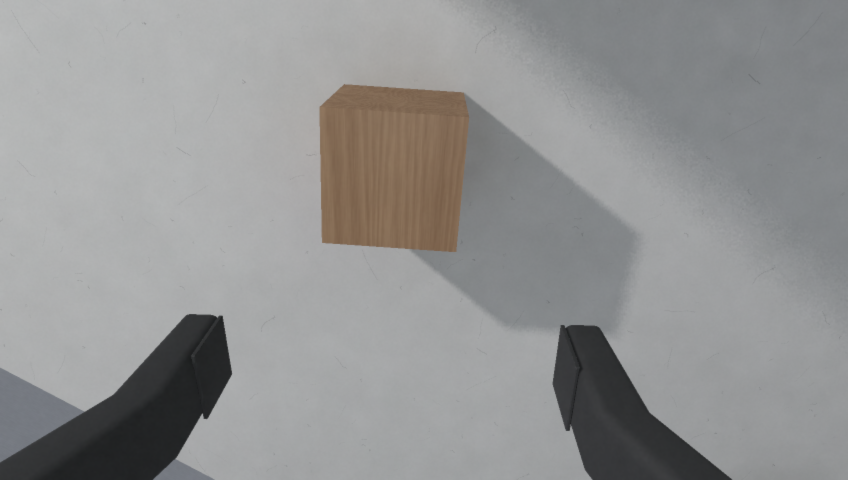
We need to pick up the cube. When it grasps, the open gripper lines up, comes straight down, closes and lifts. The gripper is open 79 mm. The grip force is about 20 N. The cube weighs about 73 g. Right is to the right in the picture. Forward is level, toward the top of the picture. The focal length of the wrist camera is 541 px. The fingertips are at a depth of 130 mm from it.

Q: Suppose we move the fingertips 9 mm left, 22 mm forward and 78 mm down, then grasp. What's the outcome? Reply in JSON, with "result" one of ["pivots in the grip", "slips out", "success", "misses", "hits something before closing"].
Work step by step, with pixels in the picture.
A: Open fingertips: [273, 165] and [495, 170]
Their height above the table: 44 mm
Way in: clear.
The fingers overlap it by 5 mm from their tips.
Width at the pads: 49 mm
Once gripped, the pads press on it head-on.
Weight: about 73 g
Center of mass: [396, 163], 4 mm horizontally from the middle of where it's gripped
The pads can hold that.
Answer: {"result": "success"}

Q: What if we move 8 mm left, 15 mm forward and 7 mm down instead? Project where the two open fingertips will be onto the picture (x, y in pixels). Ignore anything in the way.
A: [195, 276] and [523, 284]

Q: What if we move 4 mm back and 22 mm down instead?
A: [257, 311] and [539, 319]

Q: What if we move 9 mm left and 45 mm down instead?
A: [250, 261] and [499, 268]

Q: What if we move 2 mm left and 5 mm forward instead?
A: [215, 329] and [548, 338]
